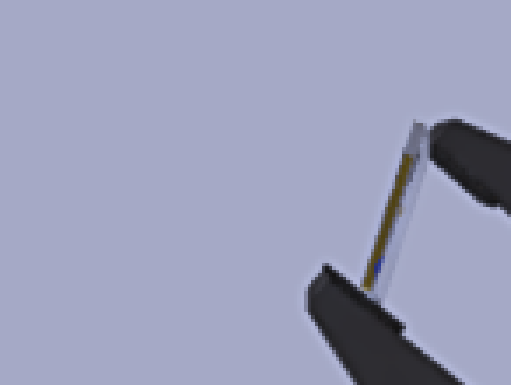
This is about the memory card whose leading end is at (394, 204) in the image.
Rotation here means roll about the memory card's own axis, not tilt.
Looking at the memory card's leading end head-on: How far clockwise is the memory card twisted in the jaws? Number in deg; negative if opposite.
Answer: -20
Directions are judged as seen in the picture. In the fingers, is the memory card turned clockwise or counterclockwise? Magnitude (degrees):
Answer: Counterclockwise, 20°
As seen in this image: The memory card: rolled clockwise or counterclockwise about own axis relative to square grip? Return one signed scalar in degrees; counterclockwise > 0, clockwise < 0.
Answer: 20
